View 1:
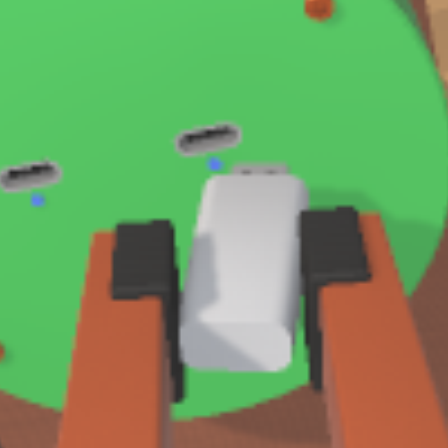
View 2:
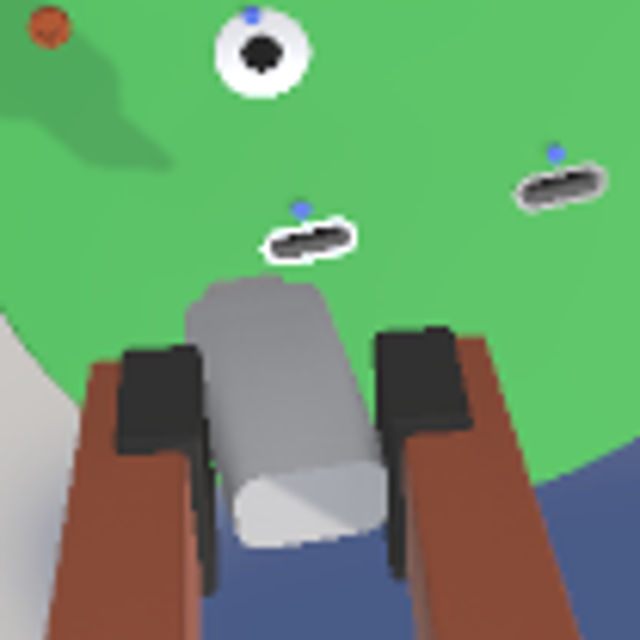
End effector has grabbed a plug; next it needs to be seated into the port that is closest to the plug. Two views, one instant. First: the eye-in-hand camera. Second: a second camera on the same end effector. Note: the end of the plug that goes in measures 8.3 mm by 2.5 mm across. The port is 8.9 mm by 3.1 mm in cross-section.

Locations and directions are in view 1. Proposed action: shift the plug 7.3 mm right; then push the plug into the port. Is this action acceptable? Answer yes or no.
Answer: No. That move goes the wrong way. Tilt the plug's back end 8° right, pivoting on its leading end. Turn it 9° counterclockwise, as seen from its back end. Move the plug 7.3 mm left. Then push it straight in.

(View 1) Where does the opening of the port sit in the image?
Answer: (208,139)

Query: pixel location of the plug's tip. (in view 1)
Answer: (260,169)

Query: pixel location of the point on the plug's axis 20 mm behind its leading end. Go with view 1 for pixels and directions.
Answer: (248,255)

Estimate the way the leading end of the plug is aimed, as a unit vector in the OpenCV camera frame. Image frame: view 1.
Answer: [0.11, -0.44, 0.89]

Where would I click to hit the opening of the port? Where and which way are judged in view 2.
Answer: (309,242)

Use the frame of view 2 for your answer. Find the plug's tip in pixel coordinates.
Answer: (243,286)

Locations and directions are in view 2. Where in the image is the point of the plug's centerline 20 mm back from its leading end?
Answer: (277,393)

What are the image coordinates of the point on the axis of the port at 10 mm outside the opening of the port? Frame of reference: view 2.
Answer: (315,292)

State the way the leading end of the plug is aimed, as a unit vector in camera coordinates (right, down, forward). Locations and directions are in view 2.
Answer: [-0.17, -0.38, 0.91]

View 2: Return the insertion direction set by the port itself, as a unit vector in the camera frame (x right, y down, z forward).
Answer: [-0.03, -0.41, 0.91]

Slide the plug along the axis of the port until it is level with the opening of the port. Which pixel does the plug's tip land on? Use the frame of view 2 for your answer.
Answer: (242,243)

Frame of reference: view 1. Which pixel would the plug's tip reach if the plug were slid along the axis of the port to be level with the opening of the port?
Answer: (257,138)
